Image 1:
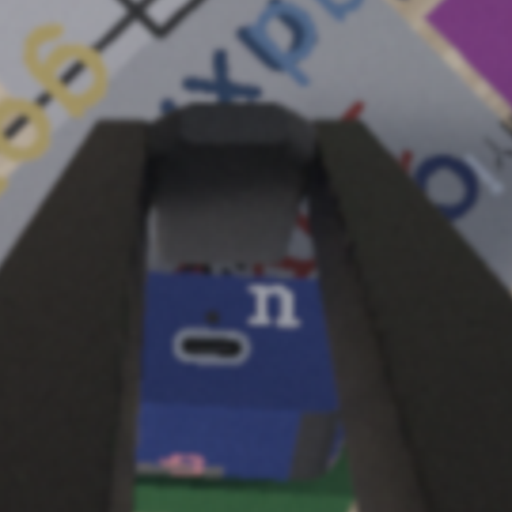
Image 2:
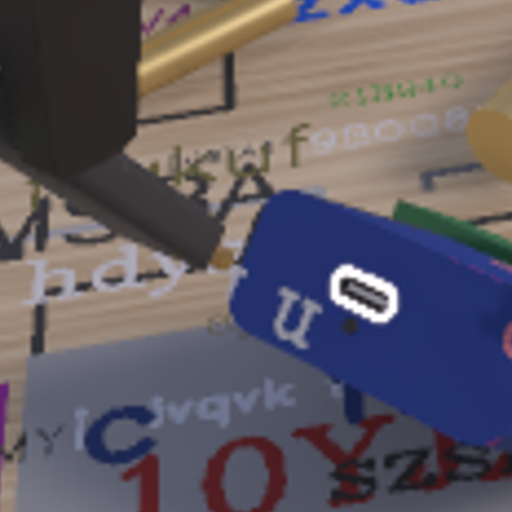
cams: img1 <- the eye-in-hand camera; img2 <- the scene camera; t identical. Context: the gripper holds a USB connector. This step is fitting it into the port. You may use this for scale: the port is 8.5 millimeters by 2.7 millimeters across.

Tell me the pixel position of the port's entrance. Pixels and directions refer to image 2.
(363, 294)

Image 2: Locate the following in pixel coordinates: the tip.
(207, 253)

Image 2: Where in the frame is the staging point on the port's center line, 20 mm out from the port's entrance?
(260, 268)

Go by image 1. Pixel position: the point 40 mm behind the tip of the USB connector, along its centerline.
(230, 152)

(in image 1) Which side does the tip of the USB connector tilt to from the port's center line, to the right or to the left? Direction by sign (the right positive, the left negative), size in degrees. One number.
-1

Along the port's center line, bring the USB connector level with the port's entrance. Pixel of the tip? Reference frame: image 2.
(360, 291)

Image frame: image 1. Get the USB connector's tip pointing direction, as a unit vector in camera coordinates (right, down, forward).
[0.00, 0.46, 0.89]

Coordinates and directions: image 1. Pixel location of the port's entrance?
(211, 346)

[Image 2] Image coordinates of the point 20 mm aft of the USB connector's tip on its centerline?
(99, 181)

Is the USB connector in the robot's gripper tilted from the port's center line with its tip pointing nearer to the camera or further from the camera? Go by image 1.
further

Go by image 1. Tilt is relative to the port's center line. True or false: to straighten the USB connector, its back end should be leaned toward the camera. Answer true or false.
false

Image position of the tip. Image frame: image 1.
(219, 253)

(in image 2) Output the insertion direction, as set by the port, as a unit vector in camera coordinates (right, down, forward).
[0.53, 0.18, 0.83]

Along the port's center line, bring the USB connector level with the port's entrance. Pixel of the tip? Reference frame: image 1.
(216, 347)

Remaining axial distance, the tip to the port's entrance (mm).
28.7 mm

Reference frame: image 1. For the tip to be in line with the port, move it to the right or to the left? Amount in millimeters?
left, 0.6 mm
